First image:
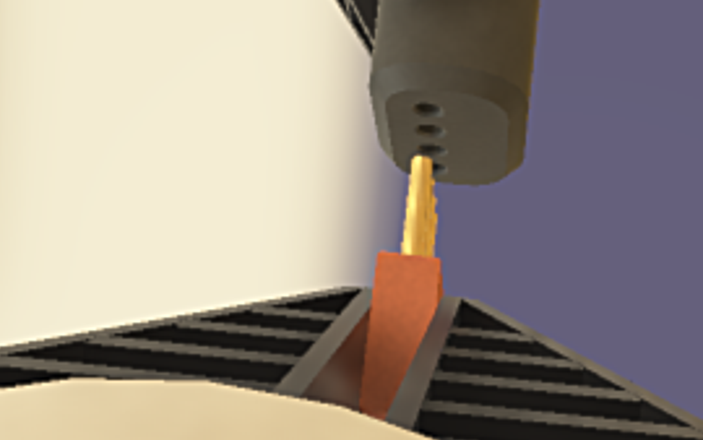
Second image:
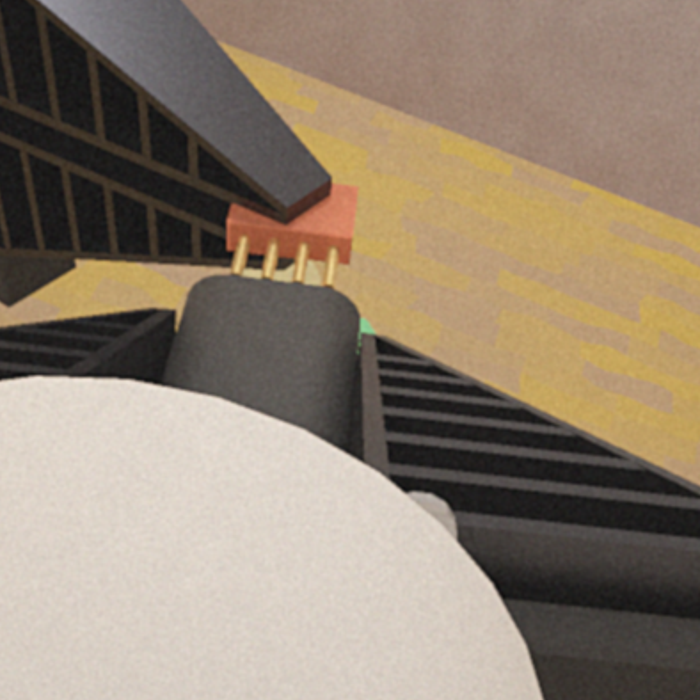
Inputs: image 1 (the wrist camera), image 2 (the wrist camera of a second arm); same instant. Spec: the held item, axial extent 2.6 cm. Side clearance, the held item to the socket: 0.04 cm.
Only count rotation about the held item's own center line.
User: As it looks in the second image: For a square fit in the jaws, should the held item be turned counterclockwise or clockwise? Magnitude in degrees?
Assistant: 0.0°
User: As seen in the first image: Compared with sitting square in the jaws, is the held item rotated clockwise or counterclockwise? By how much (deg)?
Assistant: 0.0°
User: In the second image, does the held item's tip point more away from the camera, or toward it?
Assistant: Toward
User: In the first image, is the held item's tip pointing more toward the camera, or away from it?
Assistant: Away
